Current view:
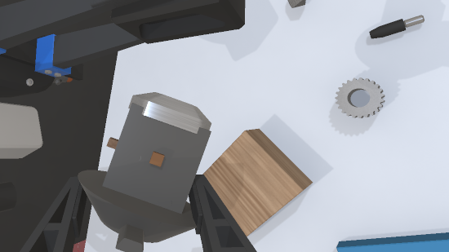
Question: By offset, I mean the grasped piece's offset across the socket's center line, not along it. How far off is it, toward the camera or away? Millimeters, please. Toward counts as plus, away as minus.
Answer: -3 mm
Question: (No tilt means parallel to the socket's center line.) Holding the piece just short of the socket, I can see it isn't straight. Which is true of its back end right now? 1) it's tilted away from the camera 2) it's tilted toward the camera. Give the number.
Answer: 1
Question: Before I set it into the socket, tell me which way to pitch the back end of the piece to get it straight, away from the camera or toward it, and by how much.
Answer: Toward the camera by 8°
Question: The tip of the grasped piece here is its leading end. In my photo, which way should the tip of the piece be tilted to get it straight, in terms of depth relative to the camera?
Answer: Away from the camera
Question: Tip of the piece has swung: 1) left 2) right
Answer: 2
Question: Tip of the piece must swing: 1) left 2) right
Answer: 1
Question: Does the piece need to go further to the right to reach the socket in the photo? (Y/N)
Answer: N
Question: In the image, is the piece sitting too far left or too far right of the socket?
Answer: Right
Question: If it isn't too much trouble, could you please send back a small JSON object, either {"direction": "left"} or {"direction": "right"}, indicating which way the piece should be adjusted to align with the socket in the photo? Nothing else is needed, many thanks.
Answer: {"direction": "left"}
